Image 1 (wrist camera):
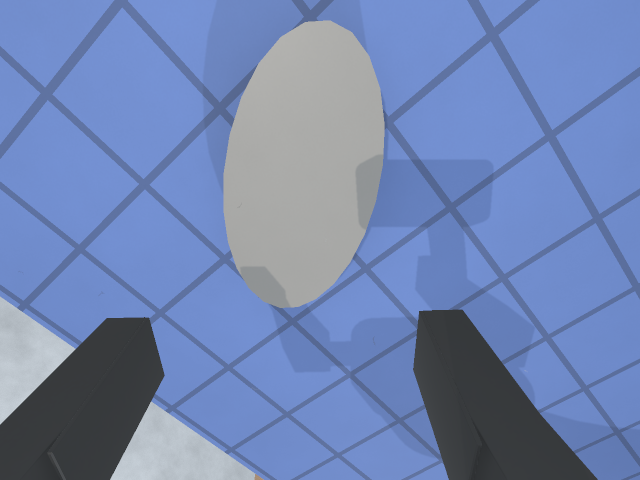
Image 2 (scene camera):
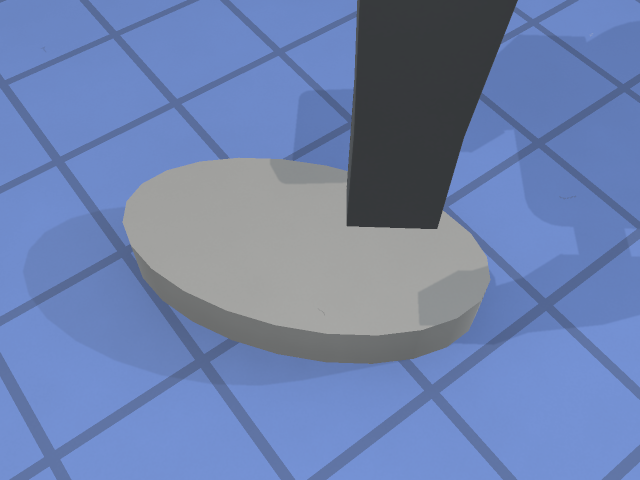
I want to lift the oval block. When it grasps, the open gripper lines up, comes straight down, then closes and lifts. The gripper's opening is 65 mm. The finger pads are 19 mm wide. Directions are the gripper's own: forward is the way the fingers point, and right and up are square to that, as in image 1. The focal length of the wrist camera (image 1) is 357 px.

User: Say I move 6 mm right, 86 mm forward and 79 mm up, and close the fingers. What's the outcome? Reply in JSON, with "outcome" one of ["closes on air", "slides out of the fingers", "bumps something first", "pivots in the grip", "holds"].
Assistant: {"outcome": "slides out of the fingers"}

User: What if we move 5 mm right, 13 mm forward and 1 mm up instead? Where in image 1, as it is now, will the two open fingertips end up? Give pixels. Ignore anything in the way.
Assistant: (194, 314) and (424, 309)

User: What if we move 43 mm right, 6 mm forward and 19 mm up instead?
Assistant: (324, 263) and (592, 256)

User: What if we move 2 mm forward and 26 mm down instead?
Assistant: (179, 413) and (406, 408)
